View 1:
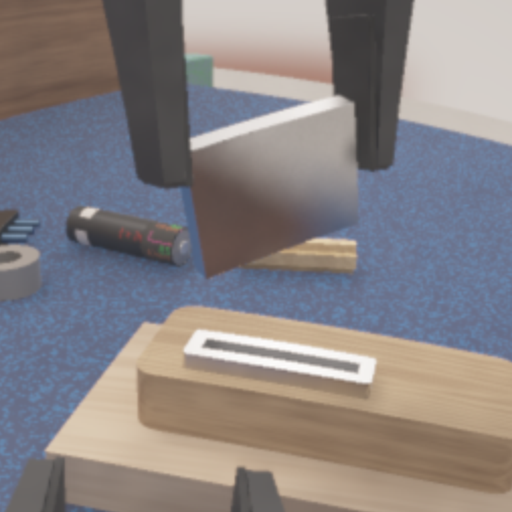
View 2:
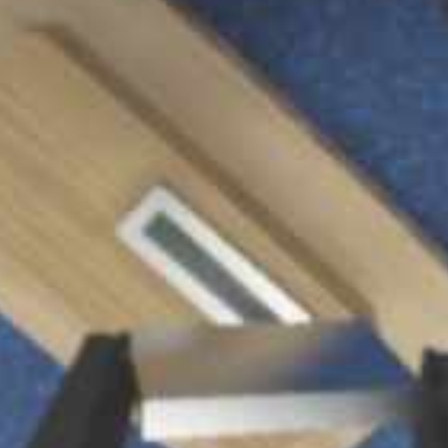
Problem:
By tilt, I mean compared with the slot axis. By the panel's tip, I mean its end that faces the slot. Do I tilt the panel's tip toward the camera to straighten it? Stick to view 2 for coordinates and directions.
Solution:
Yes.
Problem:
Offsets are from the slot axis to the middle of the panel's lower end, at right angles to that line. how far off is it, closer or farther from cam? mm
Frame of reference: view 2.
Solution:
closer, 6.2 mm
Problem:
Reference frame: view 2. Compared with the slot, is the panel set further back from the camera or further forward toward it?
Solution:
Further forward
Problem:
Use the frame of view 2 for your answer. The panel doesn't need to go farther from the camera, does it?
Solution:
Yes, it does.
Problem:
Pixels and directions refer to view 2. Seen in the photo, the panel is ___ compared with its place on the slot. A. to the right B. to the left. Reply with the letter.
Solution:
A
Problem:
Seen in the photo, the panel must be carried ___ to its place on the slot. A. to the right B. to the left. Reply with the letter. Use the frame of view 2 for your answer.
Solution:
B
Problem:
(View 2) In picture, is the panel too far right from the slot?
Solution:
Yes
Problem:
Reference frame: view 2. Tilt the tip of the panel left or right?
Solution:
Right
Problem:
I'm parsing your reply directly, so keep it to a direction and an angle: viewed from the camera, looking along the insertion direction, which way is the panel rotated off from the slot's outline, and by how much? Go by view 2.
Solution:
counterclockwise 41°
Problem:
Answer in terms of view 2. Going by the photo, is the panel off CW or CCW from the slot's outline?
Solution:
It's off 41° CCW.
